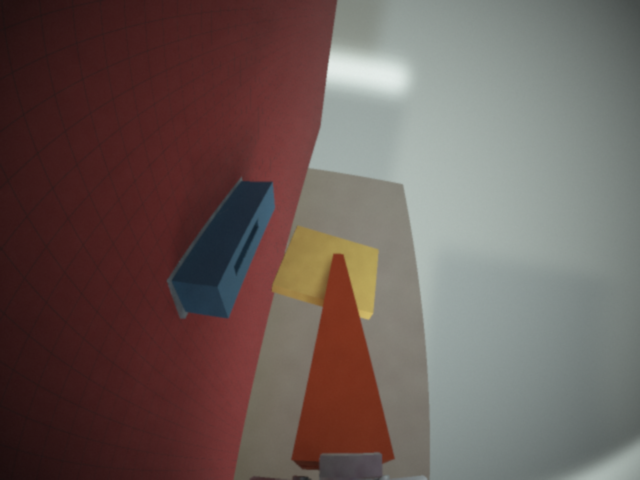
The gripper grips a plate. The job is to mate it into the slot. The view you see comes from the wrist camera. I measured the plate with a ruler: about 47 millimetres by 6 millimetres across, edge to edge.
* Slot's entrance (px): (248, 244)
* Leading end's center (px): (285, 255)
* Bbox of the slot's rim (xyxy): [234, 218, 259, 275]
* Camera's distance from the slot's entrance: 16.9 cm
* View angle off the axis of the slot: 71°
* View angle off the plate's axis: 83°
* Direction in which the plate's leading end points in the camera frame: [-0.96, -0.28, 0.00]
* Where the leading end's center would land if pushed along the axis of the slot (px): (242, 252)
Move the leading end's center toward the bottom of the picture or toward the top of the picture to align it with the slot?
Up
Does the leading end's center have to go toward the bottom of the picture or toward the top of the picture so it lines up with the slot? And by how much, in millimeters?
Up, 4.9 mm
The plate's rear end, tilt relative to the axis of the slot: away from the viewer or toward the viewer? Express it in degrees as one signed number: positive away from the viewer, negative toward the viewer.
+4
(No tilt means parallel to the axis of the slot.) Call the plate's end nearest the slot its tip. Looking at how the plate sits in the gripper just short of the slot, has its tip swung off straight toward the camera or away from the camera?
Its tip has swung 4° toward the camera.
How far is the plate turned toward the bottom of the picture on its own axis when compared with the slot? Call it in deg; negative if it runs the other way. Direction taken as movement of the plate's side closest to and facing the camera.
+5
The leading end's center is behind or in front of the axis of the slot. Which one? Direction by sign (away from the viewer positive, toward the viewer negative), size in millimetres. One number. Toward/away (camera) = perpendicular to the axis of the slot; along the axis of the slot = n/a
-7.9
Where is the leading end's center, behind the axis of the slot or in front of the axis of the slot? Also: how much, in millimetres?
In front, 7.9 mm
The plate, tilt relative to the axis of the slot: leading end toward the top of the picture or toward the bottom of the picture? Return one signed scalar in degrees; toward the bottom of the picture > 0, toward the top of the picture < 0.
-13
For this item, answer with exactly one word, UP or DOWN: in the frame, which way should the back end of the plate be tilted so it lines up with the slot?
UP
